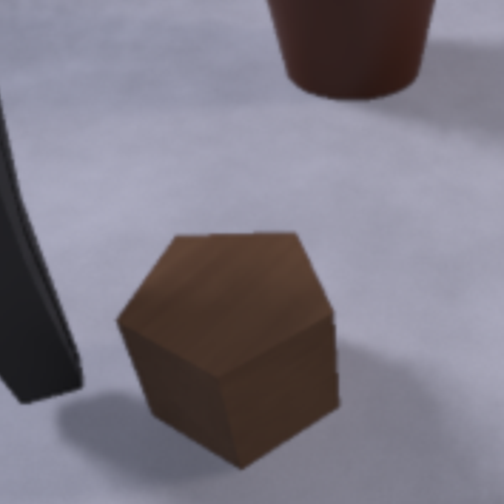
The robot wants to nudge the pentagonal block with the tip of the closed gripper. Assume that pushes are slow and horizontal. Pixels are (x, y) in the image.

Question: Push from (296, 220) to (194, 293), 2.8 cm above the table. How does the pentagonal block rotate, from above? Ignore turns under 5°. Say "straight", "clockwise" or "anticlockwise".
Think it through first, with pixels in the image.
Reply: In the image, it goes mostly left.
The center of mass is at (239, 342). Projected to the push's height, it's at (233, 314).
The push's line passes above the center of mass.
Pushing left, above the center of mass, turns it counterclockwise.
Answer: anticlockwise
